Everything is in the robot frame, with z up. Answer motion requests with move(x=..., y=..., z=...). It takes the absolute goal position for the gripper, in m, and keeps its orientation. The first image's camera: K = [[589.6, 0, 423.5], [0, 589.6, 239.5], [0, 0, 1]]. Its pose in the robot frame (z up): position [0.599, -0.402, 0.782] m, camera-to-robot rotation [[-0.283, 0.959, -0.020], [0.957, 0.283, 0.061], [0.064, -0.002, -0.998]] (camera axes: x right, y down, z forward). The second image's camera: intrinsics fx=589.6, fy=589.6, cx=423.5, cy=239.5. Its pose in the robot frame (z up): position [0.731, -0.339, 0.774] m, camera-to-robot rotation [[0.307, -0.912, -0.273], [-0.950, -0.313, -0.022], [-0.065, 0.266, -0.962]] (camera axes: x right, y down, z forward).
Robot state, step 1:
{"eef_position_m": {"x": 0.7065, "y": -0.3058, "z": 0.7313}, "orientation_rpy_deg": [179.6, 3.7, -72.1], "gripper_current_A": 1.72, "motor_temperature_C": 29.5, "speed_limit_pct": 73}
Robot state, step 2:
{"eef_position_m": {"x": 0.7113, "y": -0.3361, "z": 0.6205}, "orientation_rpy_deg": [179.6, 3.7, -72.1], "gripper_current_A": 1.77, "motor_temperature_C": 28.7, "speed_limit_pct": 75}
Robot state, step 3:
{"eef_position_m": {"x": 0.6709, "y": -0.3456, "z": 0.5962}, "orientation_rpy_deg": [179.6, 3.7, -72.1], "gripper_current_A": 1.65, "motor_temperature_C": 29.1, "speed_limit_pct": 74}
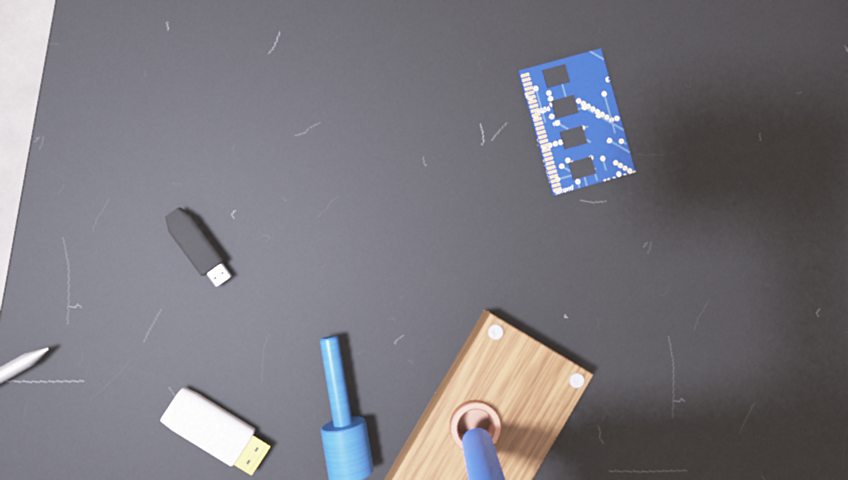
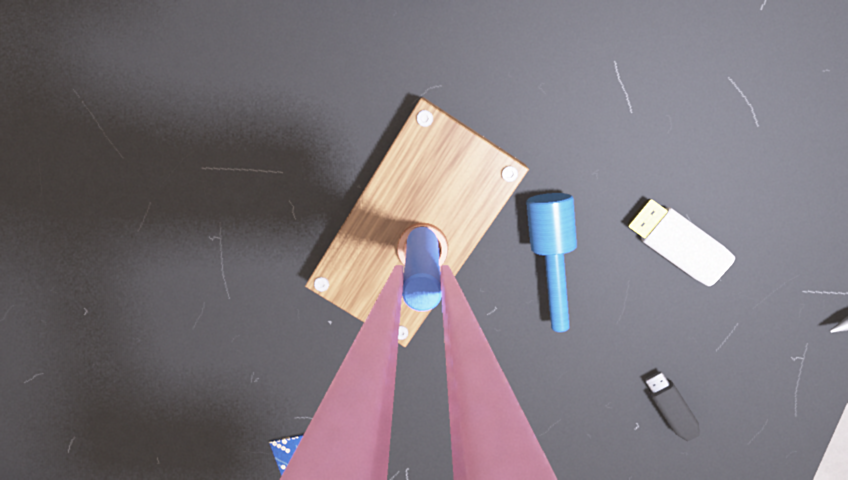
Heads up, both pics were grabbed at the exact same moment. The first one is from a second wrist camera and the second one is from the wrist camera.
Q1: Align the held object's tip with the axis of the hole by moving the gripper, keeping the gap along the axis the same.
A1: move(x=0.6664, y=-0.3469, z=0.5962)

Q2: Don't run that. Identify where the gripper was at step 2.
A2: {"x": 0.7113, "y": -0.3361, "z": 0.6205}

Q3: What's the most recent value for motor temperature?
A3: 29.1 C

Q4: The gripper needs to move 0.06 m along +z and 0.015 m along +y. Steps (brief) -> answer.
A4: Now at {"x": 0.6709, "y": -0.3456, "z": 0.5962}
Move by {"x": 0.0000, "y": 0.0150, "z": 0.0600}
x: 0.6709 + 0.0000 = 0.6709
y: -0.3456 + 0.0150 = -0.3306
z: 0.5962 + 0.0600 = 0.6562
=> move(x=0.6709, y=-0.3306, z=0.6562)
